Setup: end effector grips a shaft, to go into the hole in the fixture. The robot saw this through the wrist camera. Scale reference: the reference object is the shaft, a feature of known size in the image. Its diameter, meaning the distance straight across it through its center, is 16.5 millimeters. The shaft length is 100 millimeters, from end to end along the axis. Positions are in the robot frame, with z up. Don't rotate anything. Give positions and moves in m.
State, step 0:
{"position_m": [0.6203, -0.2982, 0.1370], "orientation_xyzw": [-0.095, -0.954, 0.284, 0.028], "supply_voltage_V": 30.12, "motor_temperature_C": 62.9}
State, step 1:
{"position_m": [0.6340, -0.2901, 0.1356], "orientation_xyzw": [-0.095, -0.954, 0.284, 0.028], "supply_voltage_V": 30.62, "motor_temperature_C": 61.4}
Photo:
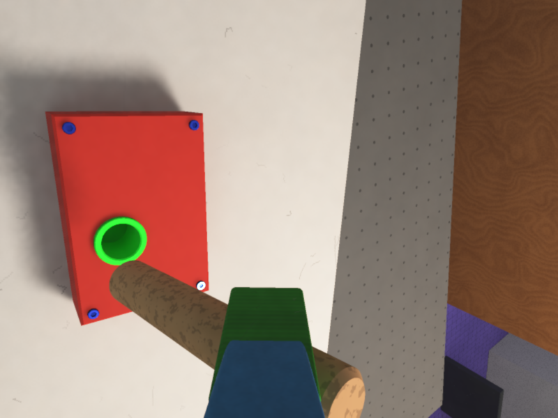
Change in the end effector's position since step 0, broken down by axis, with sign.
[0.0137, 0.0081, -0.0014]
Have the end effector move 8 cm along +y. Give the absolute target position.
[0.6340, -0.2101, 0.1356]
